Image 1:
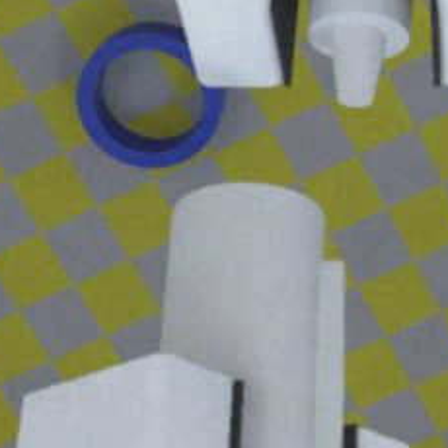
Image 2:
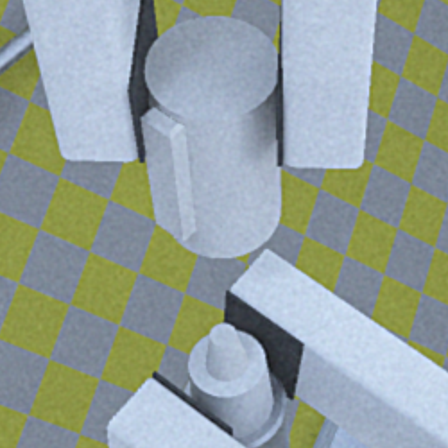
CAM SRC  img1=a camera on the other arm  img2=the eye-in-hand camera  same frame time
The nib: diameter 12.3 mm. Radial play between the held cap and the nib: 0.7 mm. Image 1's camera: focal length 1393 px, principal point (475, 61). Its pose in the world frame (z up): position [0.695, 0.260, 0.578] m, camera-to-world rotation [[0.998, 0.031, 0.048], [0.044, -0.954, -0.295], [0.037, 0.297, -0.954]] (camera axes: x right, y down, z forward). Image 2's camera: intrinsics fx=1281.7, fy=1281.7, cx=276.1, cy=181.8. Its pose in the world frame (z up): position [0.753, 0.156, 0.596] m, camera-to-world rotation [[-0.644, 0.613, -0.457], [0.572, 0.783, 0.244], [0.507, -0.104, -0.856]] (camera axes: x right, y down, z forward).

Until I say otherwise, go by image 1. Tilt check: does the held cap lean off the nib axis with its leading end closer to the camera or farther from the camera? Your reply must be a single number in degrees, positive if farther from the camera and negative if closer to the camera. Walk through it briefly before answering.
Leading end at (249, 215)
10 mm back along its center line: (244, 302)
If it were straight, that would be at (241, 304)
The difference has a component of 2.3 px closer to the camera
At about 3.05 px/mm, that's 2.3 / 3.05 = 0.8 mm
Its rear end leans asin(0.8 / 10) = 5° that way, so its leading end points farther from the camera
Final answer: 5
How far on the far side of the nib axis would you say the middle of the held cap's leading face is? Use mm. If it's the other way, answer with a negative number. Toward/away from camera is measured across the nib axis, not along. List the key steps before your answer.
Image 1: leading end at (249, 215), nib at (355, 99)
Image 2: leading end at (222, 209), nib at (223, 334)
Let g be the gap along the axis, d the offset away from image 1's camera, and s the offset to the right in image 1
s ≈ -10.4 mm
In image 1 it looks 13.0 mm out along the axis: 0.89 g + 0.45 d + 0.02 s = 13.0
In image 2 it looks 2.3 mm across the axis (right is positive): -0.6 d - 0.8 s = 2.3
Solving: g = 9.8 mm, d = 10.0 mm
Final answer: 10.0
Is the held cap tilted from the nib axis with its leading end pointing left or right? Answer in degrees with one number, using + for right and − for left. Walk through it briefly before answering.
Leading end at (249, 215)
10 mm back along its center line: (244, 302)
If it were straight, that would be at (241, 304)
The difference has a component of 2.7 px right
At about 9.73 px/mm, that's 2.7 / 9.73 = 0.3 mm
Its rear end leans asin(0.3 / 10) = 2° that way, so its leading end points left
Final answer: -2
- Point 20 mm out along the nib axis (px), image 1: (346, 280)
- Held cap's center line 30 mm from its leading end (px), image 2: (212, 72)
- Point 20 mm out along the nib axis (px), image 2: (211, 250)
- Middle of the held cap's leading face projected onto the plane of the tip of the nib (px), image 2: (227, 250)
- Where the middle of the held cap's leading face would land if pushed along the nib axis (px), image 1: (256, 132)
